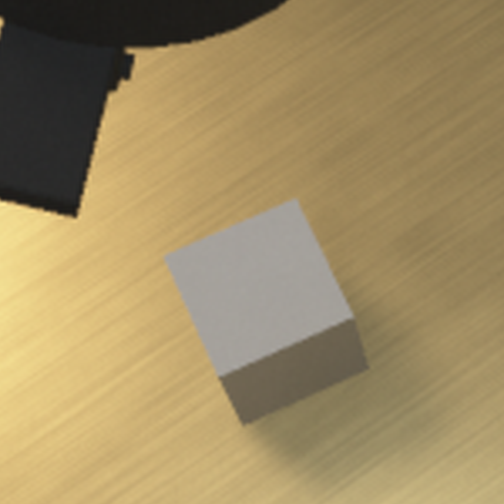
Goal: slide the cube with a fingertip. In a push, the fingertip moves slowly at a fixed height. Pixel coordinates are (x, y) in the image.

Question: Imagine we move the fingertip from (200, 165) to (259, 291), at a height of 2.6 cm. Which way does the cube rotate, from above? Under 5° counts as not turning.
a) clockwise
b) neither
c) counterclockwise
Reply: b
